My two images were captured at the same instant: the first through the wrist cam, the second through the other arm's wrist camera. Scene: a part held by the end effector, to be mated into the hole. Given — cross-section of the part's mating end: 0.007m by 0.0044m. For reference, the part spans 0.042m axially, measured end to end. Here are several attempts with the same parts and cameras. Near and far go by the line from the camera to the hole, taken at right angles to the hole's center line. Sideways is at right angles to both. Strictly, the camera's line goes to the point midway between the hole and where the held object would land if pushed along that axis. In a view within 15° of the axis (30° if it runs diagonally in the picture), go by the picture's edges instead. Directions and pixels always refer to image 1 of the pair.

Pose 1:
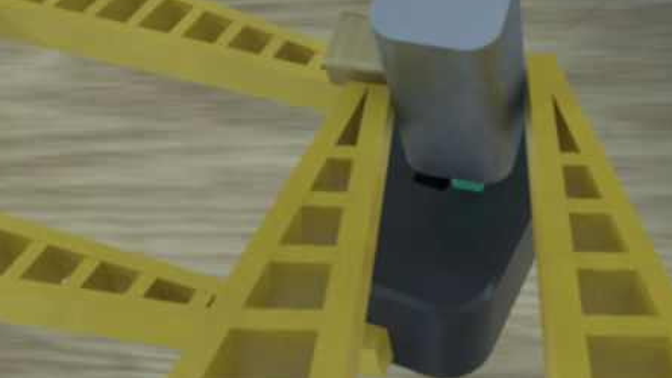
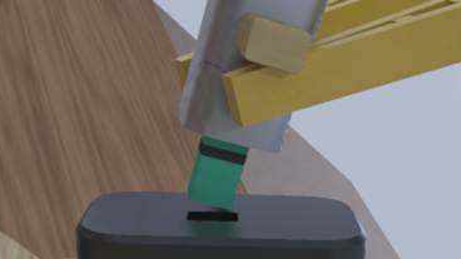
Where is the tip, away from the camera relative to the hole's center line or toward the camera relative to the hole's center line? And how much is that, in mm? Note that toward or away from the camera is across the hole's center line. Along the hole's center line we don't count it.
Toward, 1.2 mm
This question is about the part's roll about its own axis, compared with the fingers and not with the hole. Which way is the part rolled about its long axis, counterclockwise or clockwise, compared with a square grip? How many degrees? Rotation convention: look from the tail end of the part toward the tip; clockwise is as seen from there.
Clockwise, 12°
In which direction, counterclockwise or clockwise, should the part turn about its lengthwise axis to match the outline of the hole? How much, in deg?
Clockwise, 9°
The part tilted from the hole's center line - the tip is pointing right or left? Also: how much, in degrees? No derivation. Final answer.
Right, 6°
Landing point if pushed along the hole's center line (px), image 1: (473, 174)

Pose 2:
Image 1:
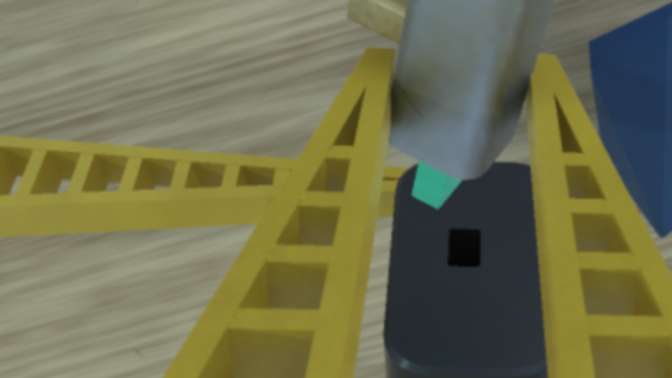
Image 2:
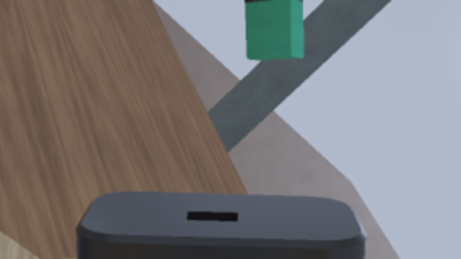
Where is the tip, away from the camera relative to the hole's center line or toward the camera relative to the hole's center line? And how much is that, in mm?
Toward, 8.4 mm
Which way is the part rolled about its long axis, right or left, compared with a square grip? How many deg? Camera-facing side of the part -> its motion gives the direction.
Left, 27°
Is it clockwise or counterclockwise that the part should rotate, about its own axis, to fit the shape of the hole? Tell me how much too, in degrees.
Counterclockwise, 27°
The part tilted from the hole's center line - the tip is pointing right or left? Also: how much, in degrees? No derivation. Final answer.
Left, 9°
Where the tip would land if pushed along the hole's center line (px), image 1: (435, 288)

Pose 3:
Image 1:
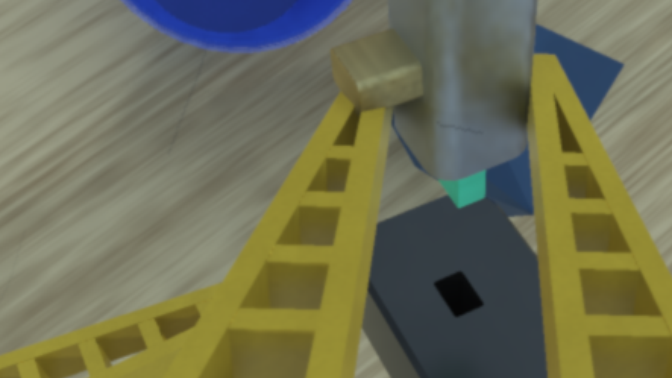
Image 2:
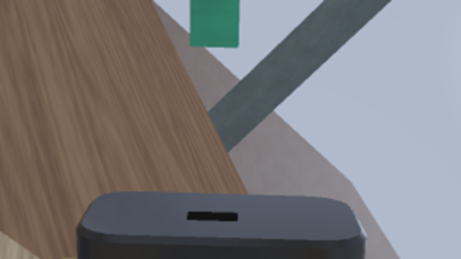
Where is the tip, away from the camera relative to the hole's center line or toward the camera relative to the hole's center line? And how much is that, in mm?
Away, 0.2 mm
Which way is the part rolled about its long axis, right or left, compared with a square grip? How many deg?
Right, 30°
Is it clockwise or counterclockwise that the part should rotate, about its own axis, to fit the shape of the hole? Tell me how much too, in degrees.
0°
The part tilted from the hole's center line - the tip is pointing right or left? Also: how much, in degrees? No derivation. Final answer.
0°
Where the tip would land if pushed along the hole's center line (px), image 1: (458, 292)

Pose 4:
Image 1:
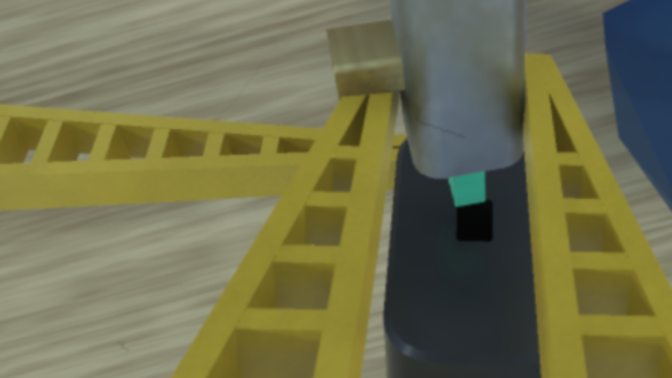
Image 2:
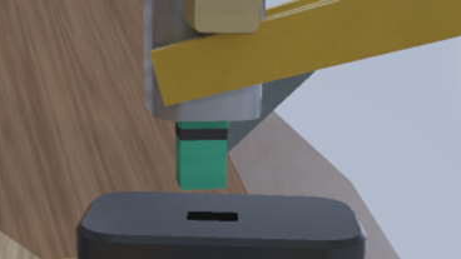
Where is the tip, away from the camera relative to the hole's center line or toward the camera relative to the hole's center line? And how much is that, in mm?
Away, 1.9 mm
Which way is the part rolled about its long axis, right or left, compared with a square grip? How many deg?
Right, 13°
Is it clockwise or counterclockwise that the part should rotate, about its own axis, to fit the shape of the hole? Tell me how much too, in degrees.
Clockwise, 13°
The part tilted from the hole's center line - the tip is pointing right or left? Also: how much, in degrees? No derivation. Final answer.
Right, 4°
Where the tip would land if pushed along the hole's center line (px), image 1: (464, 209)

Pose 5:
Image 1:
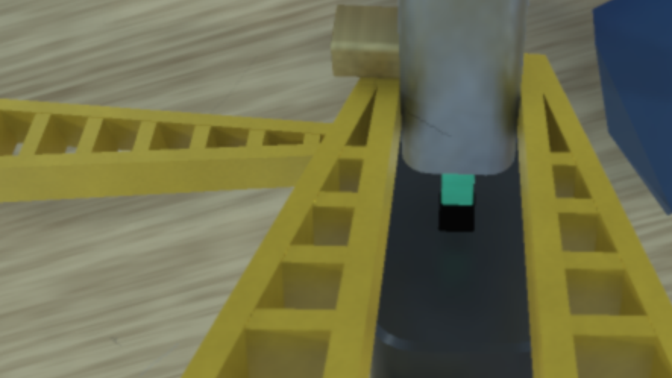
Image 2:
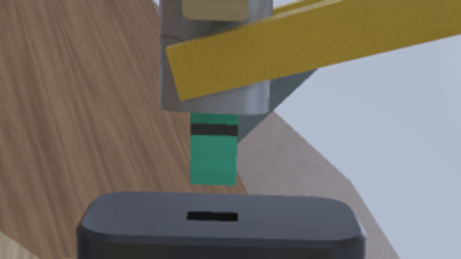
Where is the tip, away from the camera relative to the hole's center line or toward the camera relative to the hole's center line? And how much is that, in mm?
0.0 mm
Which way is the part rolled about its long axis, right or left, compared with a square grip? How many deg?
0°
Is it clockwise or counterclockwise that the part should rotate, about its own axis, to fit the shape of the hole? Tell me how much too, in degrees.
0°
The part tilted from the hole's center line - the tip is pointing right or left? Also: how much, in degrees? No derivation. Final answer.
0°
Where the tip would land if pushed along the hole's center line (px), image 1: (456, 211)

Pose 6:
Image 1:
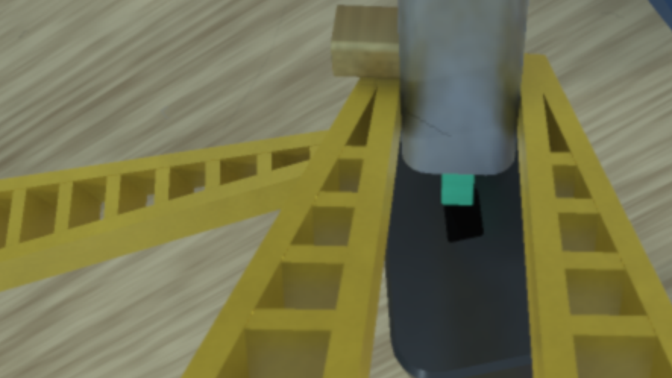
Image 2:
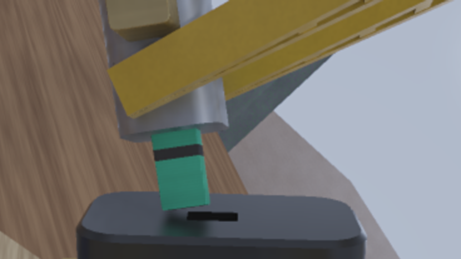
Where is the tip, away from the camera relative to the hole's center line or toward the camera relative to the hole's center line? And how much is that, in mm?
Away, 3.9 mm
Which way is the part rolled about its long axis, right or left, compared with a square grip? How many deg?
0°
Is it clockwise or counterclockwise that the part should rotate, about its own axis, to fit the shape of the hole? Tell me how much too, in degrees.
Counterclockwise, 6°
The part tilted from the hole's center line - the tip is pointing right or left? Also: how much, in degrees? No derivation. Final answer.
Left, 18°
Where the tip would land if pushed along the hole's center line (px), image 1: (459, 191)
